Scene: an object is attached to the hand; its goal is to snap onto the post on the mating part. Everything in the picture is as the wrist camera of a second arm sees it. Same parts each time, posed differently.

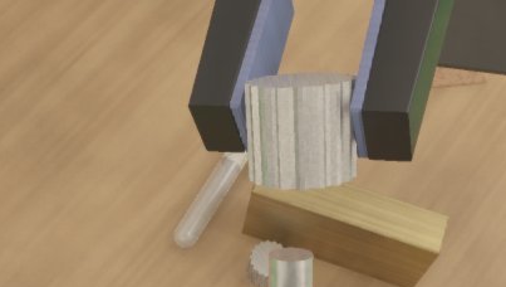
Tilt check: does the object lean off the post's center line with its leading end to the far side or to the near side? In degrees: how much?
far side, 1°

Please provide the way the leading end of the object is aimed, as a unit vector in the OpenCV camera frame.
[0.06, 0.92, 0.38]

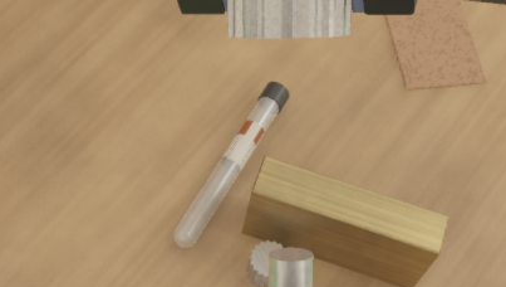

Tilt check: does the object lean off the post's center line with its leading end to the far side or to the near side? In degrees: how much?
near side, 2°

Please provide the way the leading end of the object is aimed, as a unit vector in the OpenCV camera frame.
[0.02, 0.94, 0.34]

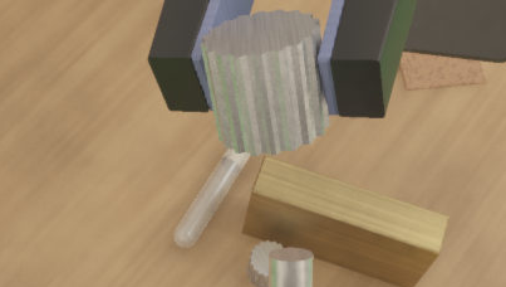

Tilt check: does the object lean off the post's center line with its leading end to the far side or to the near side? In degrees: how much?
far side, 17°

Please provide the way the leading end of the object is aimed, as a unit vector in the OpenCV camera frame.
[0.17, 0.78, 0.61]
